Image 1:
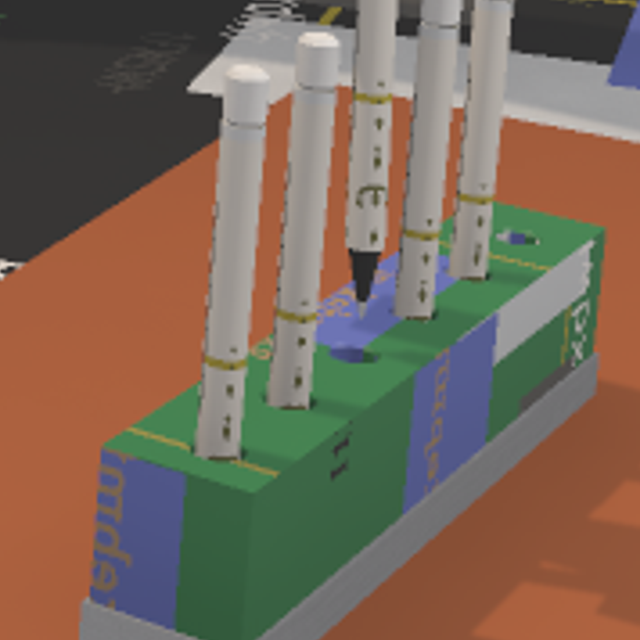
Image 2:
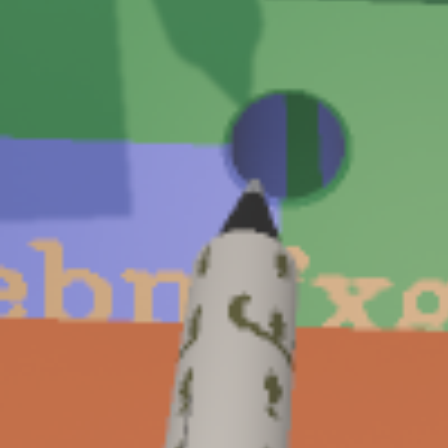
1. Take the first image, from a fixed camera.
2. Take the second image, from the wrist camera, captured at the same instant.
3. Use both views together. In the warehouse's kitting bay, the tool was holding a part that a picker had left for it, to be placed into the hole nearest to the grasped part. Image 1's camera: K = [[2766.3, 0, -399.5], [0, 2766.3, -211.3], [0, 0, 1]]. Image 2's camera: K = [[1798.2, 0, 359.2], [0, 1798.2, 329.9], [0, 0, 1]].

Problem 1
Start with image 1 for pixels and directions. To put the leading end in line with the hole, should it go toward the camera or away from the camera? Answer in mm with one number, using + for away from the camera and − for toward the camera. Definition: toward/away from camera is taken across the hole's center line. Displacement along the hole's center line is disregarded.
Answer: -2.4
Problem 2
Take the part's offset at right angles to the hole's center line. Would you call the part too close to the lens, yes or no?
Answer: No
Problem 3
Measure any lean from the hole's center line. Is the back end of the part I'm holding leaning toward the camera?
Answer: No.
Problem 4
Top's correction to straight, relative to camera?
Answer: 3° toward the camera.
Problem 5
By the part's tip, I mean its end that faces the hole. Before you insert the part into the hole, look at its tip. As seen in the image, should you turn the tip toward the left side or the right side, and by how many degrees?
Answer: The left side, 2 degrees
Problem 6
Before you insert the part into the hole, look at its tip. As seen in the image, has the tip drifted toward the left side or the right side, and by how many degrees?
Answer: The right side, 2 degrees
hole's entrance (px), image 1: x=353, y=353
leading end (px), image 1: x=361, y=317
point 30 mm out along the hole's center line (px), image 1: x=366, y=203
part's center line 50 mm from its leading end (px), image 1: x=373, y=61
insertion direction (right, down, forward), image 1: [-0.04, 0.98, 0.18]
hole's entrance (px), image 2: x=287, y=149
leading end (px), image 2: x=255, y=182
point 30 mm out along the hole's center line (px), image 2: x=290, y=335
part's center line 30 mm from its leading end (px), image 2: x=231, y=407
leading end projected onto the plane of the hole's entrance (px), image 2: x=255, y=148
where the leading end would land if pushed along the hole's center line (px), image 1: x=358, y=349
